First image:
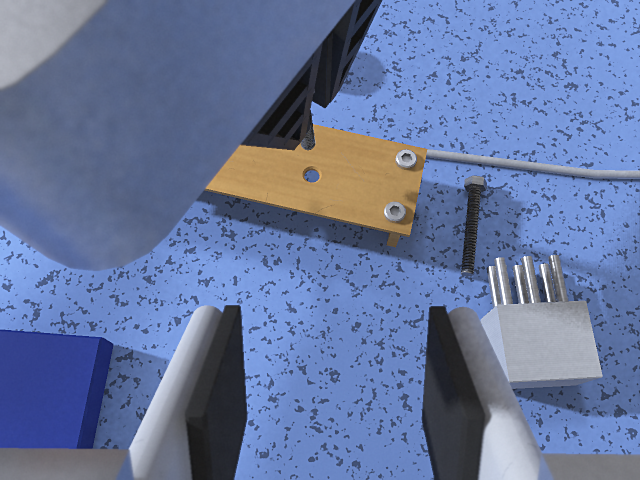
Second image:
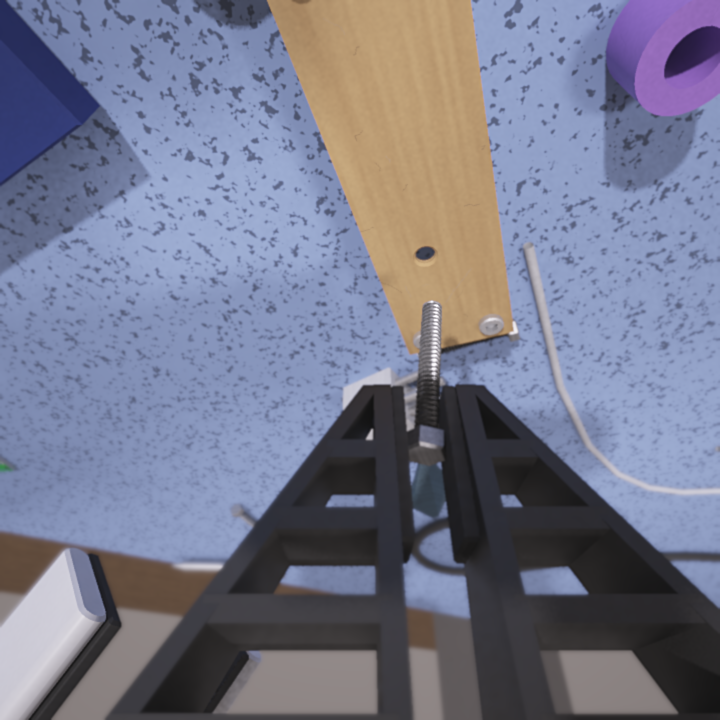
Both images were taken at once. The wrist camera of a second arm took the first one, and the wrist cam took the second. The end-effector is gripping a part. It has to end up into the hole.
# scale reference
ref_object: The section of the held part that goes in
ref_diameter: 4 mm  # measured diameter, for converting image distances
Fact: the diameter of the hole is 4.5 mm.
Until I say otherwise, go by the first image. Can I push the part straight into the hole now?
Not yet. Tilt the part's tail end 4 deg right and 7 deg farther from the camera, pivoting on its tip. Move the part 0.10 cm right. Then slide it straight in.
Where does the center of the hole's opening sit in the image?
[312, 174]
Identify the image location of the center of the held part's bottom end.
[308, 143]
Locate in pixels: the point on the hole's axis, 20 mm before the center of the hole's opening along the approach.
[312, 139]
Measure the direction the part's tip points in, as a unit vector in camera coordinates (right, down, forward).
[0.04, 0.24, 0.97]
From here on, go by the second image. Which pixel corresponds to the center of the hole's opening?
[425, 256]
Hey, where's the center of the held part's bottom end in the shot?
[432, 307]
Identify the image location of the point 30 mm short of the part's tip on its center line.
[425, 440]
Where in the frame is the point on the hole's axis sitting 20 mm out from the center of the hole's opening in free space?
[435, 319]
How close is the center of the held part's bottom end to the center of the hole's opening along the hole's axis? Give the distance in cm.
1.76 cm
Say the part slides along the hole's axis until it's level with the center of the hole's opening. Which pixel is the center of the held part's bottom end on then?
[424, 253]
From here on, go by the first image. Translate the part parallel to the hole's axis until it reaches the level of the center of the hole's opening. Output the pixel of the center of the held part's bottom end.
[308, 174]
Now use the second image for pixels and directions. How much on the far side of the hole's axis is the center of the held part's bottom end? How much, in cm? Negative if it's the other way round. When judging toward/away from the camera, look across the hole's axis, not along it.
-0.10
